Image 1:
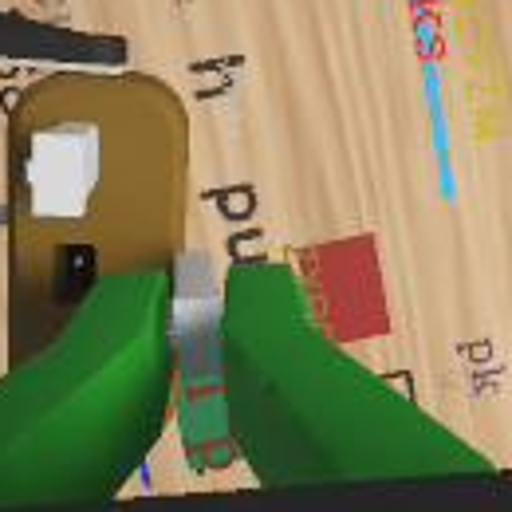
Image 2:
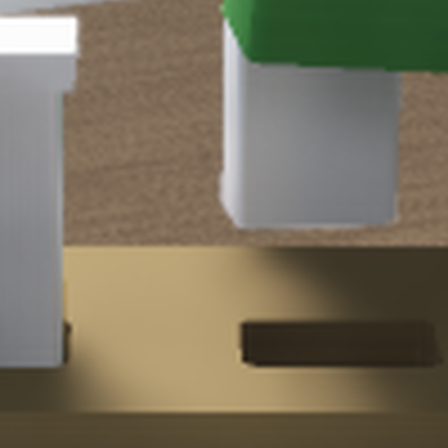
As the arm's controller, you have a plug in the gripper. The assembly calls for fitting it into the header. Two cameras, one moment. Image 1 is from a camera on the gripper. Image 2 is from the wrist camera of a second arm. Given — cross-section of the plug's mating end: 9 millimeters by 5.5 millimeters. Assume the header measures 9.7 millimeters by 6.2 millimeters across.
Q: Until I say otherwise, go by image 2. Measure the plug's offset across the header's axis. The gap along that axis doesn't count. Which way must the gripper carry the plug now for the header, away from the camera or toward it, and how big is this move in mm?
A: Toward the camera, 17.7 mm.

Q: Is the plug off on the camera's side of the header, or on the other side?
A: the other side

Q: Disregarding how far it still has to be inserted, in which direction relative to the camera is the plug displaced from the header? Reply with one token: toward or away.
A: away

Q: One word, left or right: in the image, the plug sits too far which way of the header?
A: left

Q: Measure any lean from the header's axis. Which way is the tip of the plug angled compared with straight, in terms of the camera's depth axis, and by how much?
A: Toward the camera, 3°
